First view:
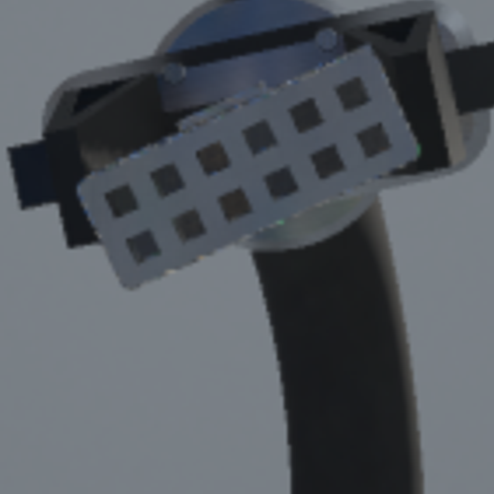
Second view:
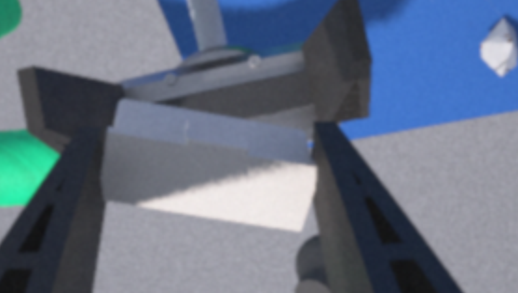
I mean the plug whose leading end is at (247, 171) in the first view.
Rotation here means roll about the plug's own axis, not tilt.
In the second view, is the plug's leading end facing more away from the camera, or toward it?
away
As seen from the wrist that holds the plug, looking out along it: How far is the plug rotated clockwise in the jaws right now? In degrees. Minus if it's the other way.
12.6
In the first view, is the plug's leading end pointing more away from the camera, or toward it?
toward
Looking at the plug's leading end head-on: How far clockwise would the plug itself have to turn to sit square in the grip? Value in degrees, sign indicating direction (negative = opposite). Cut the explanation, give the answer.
12.6
